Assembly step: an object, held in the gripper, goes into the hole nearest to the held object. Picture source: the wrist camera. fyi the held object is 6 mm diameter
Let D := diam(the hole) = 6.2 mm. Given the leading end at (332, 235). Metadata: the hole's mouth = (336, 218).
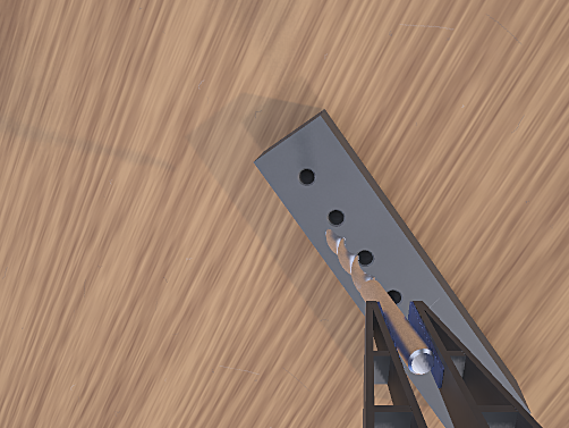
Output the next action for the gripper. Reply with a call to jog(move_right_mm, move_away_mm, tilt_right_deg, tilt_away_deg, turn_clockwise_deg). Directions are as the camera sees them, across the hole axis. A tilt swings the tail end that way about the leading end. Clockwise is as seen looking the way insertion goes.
jog(0.3, 1.6, -18, 3, 0)

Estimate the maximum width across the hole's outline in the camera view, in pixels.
16

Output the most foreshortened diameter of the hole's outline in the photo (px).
15

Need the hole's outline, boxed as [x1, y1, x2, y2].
[328, 210, 343, 225]

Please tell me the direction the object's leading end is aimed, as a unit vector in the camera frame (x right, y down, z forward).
[-0.11, -0.21, 0.97]

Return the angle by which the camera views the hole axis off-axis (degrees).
19

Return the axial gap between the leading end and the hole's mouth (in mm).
23

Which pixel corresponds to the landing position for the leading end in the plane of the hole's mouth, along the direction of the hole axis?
(335, 213)

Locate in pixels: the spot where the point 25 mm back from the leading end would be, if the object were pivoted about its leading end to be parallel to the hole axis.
(326, 265)

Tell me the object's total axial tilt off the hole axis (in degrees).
18
